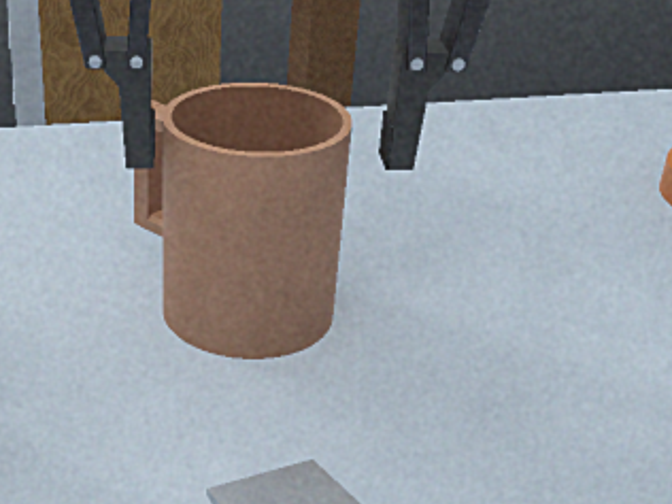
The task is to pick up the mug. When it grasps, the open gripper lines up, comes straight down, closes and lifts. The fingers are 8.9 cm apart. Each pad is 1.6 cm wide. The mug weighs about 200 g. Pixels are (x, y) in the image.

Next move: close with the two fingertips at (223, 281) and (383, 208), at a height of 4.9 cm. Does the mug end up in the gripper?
No.
